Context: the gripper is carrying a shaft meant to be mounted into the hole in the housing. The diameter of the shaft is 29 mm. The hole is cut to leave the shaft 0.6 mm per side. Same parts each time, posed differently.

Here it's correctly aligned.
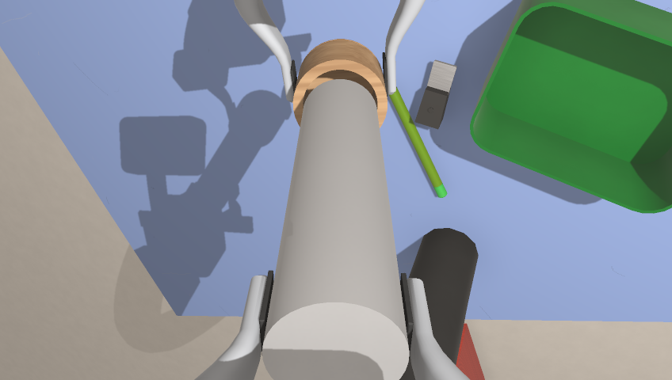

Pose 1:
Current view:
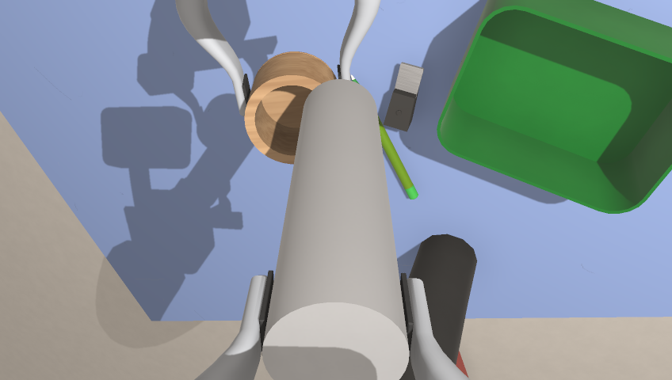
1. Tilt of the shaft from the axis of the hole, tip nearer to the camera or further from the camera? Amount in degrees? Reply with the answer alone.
further, 1°

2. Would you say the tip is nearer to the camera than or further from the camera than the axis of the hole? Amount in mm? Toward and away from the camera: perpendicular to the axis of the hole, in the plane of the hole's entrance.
nearer, 4 mm

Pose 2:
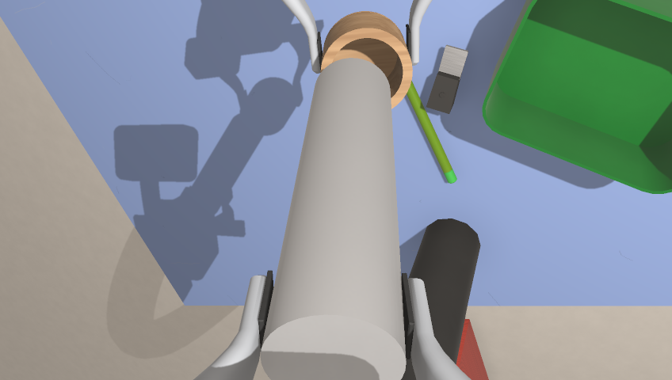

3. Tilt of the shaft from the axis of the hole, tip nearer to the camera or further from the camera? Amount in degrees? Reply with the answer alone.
nearer, 5°
